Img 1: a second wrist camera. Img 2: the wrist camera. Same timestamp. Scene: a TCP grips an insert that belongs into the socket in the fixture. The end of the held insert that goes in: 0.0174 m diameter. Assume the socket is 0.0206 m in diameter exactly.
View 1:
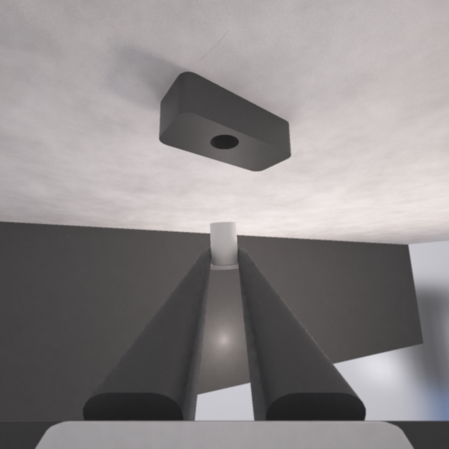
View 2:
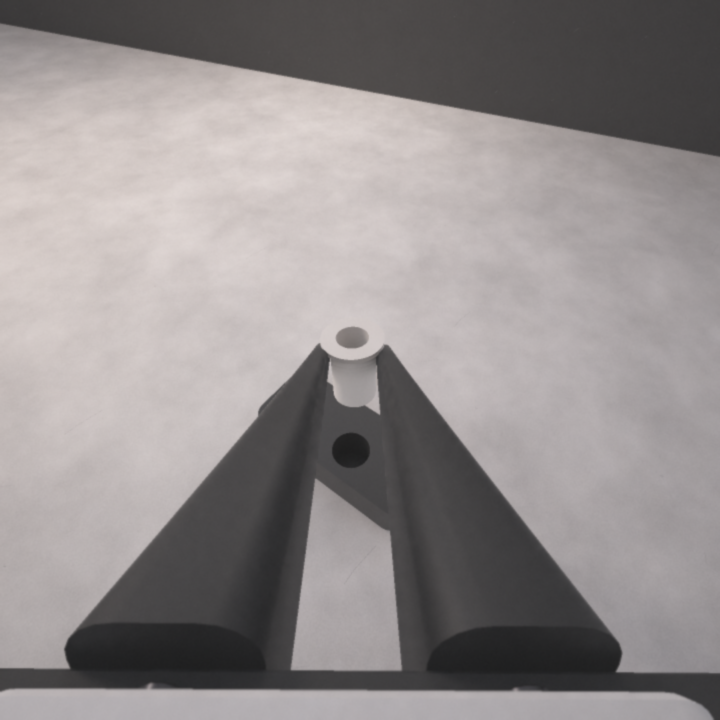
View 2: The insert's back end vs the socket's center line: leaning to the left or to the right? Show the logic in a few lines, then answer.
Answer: Tip at (354, 390)
20 mm back along its center line: (353, 355)
If it were straight, that would be at (355, 361)
The difference has a component of 1.9 px to the left
At about 2.65 px/mm, that's 1.9 / 2.65 = 0.7 mm
Its back end leans asin(0.7 / 20) = 2° that way, so its tip points to the right
Answer: left
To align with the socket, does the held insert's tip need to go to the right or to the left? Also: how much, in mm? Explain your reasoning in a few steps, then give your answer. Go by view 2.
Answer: Tip at (354, 390), socket at (351, 449)
Gap along the axis ≈ 58.8 mm
Pushed straight in, it lands at (354, 451)
Its miss has a component of 3.2 px to the right
Scale that way ≈ 1.87 px/mm
Offset = 3.2 / 1.87 = 1.7 mm
Answer: left, 1.7 mm
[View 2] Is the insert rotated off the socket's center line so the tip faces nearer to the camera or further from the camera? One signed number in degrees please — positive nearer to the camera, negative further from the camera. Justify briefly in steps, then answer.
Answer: If it were straight, the insert would be seen about 34° from end-on
It's seen about 41° from end-on
Its back end leans 41 - 34 = 7° further from the camera, so its tip points nearer to the camera
Answer: 7
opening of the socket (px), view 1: (224, 142)
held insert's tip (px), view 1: (222, 222)
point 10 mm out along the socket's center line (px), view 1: (224, 155)
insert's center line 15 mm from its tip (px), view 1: (224, 245)
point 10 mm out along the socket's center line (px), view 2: (350, 441)
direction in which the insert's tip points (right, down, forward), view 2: [0.02, 0.72, 0.70]
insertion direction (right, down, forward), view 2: [-0.02, 0.62, 0.79]
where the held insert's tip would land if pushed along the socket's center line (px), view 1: (222, 141)
